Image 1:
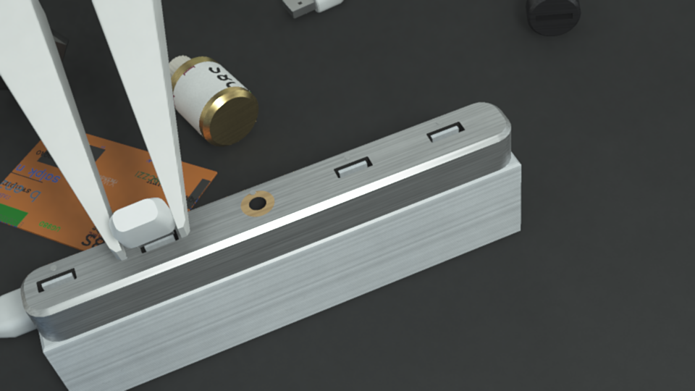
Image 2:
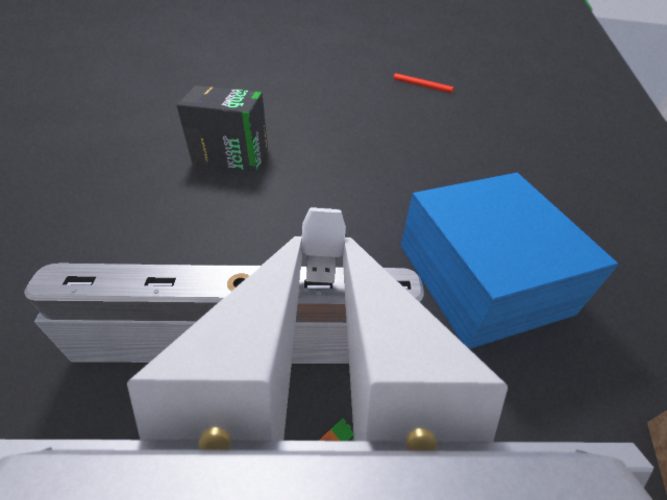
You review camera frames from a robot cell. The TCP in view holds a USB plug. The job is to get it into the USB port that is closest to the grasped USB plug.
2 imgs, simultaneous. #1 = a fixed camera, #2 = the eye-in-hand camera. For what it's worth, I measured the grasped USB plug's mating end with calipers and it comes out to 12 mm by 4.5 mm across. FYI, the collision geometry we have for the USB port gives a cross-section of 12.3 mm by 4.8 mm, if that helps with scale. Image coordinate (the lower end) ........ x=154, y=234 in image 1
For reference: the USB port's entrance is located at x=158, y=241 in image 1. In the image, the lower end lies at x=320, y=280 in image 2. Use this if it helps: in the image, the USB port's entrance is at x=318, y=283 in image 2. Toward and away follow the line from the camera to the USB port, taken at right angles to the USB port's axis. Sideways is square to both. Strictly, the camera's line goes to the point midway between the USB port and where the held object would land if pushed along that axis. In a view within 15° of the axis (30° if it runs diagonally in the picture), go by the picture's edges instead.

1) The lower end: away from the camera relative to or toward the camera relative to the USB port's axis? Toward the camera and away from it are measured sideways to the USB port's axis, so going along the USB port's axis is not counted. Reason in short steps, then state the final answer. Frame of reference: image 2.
Image 2: lower end at x=320, y=280, USB port at x=318, y=283
Image 1: lower end at x=154, y=234, USB port at x=158, y=241
Let g be the gap along the axis, d the offset away from image 2's camera, and s the offset to the right in image 2
s ≈ 0.6 mm
In image 2 it looks 1.3 mm out along the axis: 0.63 g + 0.78 d = 1.3
In image 1 it looks 2.5 mm out along the axis: 0.68 g - 0.73 d + 0.04 s = 2.5
Solving: g = 2.9 mm, d = -0.7 mm
Answer: toward

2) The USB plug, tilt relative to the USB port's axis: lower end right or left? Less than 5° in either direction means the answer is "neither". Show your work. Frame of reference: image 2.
Lower end at x=320, y=280
20 mm back along its center line: x=323, y=234
If it were straight, that would be at x=320, y=247
The difference has a component of 3.0 px right
At about 2.55 px/mm, that's 3.0 / 2.55 = 1.2 mm
Its back end leans asin(1.2 / 20) = 3° that way, so its lower end points left
Answer: neither

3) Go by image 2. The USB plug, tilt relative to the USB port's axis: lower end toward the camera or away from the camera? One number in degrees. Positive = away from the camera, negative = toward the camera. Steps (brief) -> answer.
If it were straight, the USB plug would be seen about 39° from end-on
It's seen about 69° from end-on
Its back end leans 69 - 39 = 30° away from the camera, so its lower end points toward the camera
Answer: -30

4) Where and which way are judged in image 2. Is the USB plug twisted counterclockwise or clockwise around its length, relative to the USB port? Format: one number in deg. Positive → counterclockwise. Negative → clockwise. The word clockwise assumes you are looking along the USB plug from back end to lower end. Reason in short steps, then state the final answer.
Across its lower end, its midline runs from x=305, y=279 to x=334, y=281
Matched to the USB port, that would run from x=305, y=279 to x=334, y=281
So it's rolled about 0°
Answer: 0

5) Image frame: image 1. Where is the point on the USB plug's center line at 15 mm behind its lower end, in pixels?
x=145, y=225

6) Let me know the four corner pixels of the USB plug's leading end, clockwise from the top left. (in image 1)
x=133, y=235, x=169, y=220, x=174, y=233, x=138, y=248

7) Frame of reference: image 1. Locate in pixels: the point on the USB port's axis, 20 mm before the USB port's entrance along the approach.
x=140, y=199

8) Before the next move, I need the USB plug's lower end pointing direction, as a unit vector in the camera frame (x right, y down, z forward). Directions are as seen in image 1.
[-0.02, 0.22, 0.97]

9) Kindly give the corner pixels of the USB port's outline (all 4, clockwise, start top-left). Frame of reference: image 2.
x=304, y=279, x=333, y=279, x=333, y=288, x=303, y=288

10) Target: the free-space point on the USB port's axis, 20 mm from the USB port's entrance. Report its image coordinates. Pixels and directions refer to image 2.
x=318, y=251

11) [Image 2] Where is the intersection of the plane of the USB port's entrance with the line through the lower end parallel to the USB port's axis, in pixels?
x=319, y=285

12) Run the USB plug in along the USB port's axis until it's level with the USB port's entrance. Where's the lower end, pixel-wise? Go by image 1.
x=156, y=240
